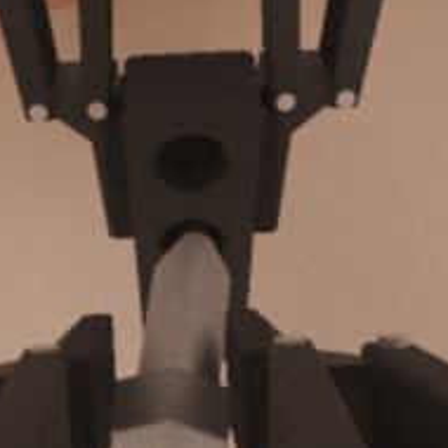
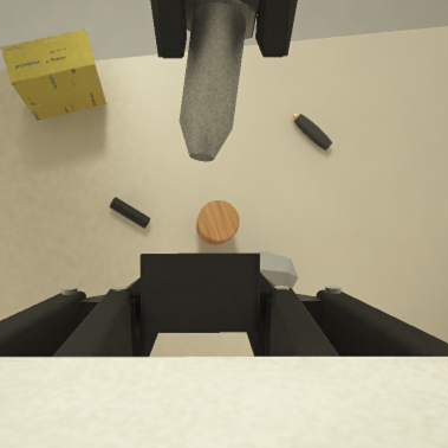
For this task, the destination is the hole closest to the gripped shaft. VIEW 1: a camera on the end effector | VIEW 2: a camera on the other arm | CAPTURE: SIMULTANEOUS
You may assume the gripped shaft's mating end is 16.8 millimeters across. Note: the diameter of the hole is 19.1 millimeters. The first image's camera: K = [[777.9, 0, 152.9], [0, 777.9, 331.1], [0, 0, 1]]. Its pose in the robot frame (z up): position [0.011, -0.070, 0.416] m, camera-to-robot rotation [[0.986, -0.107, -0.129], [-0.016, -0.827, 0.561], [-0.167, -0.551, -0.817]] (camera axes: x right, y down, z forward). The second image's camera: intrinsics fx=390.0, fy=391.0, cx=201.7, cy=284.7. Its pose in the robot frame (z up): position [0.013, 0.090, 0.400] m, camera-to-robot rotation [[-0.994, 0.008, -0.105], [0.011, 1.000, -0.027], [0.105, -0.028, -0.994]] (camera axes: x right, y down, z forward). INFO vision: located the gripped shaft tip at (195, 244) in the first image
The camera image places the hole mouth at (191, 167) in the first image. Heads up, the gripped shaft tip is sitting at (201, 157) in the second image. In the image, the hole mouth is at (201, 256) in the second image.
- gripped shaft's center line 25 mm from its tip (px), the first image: (184, 331)
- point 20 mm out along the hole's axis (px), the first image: (194, 222)
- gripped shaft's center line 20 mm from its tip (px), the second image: (210, 93)
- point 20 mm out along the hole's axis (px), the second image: (201, 193)
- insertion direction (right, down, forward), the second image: [0.01, 1.00, 0.03]
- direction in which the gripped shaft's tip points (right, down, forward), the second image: [-0.13, 0.99, 0.02]
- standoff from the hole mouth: 30.5 mm
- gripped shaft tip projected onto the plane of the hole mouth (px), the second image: (202, 255)
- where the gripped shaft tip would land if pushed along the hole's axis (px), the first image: (191, 157)
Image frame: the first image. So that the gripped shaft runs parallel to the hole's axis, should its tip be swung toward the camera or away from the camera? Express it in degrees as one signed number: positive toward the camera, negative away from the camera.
0
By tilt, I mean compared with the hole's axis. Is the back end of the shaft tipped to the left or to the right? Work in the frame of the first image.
left
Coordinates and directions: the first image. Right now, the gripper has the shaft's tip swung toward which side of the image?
Right
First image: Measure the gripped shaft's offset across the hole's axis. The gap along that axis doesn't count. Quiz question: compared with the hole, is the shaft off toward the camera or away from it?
Toward it
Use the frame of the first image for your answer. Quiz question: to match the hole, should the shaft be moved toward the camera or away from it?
Away from it
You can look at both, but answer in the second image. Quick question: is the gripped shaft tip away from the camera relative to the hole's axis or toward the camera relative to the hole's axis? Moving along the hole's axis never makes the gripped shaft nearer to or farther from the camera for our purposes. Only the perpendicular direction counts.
toward
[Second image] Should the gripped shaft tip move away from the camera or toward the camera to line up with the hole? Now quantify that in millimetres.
3.4 mm away
